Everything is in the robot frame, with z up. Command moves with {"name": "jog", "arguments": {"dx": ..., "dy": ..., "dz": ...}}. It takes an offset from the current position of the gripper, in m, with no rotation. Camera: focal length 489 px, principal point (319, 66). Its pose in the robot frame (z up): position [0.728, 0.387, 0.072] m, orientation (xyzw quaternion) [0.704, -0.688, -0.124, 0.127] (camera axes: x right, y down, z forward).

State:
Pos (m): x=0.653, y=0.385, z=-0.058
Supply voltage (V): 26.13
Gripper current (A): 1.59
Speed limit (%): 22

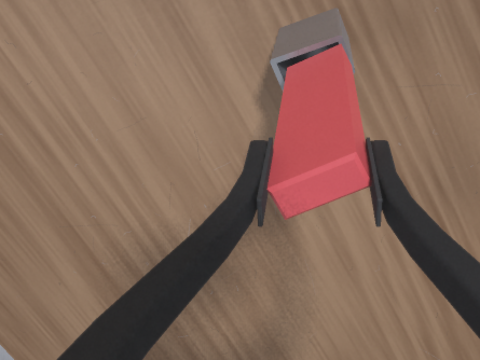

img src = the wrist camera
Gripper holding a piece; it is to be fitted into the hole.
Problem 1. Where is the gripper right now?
x=0.653, y=0.385, z=-0.058
